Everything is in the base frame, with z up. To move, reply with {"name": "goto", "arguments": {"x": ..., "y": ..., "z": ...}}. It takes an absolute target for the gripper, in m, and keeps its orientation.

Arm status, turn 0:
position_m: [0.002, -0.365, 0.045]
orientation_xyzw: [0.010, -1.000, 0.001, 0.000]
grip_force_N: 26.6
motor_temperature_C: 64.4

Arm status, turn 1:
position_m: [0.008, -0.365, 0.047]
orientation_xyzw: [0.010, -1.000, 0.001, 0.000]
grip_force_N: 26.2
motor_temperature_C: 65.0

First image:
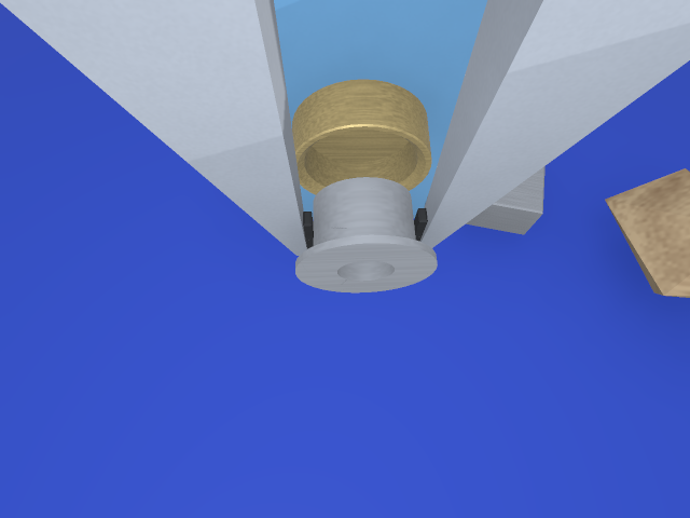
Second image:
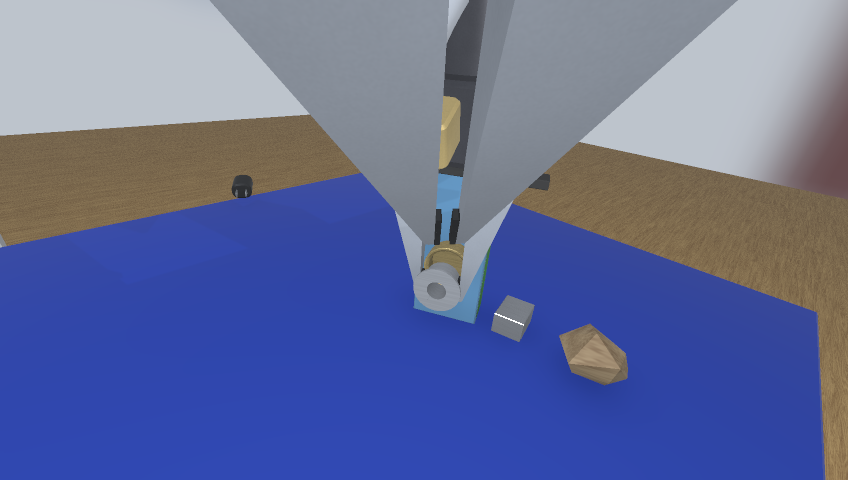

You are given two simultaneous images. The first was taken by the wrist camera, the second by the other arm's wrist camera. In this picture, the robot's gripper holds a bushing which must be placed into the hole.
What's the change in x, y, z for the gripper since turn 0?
[0.006, 0.000, 0.002]
